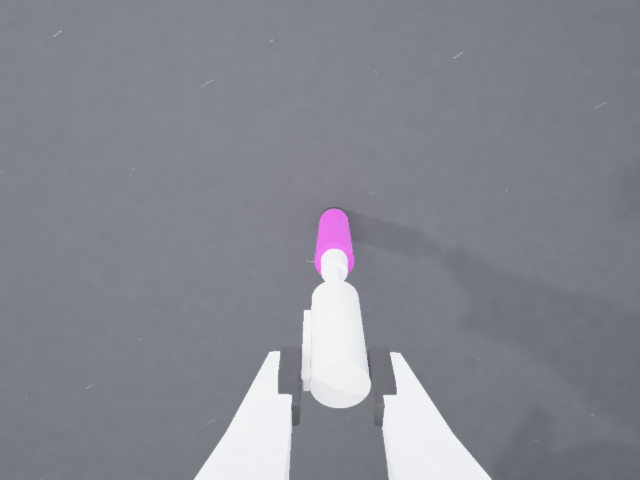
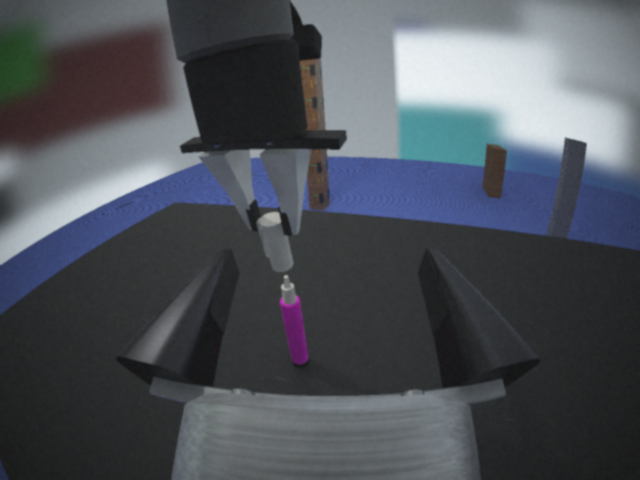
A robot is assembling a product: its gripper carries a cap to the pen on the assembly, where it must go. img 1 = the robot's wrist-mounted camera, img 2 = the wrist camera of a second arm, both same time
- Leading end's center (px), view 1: [335, 299]
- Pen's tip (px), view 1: [334, 280]
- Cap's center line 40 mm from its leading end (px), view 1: [340, 380]
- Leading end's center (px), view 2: [282, 264]
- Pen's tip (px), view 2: [285, 276]
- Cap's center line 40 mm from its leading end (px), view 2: [271, 221]
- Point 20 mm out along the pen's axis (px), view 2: [282, 254]
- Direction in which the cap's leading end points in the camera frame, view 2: [0.10, 0.77, 0.63]
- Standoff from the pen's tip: 12.9 mm
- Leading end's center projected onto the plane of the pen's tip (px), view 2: [284, 278]
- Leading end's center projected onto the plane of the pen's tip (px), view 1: [335, 287]
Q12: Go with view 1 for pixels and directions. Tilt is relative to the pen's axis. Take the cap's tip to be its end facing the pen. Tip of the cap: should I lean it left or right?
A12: Right.
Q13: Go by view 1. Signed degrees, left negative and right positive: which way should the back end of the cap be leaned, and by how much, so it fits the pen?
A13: -2°
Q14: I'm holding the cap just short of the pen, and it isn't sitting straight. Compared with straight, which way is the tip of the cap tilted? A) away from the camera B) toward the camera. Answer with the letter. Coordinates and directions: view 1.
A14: B
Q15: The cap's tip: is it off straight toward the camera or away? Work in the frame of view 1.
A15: Toward, by 12°.
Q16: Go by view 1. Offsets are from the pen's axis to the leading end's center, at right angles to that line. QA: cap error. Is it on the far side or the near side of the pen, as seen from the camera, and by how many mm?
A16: Far side, 2.6 mm
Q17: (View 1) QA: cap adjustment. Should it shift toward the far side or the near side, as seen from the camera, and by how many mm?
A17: Near side, 2.6 mm
